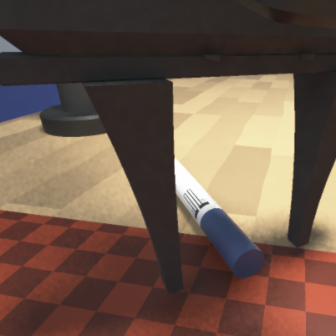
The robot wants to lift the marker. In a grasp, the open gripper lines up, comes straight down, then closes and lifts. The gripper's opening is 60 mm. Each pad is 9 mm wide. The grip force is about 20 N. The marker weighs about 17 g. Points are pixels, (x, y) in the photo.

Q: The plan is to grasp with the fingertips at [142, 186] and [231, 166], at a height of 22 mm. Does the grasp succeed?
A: No.
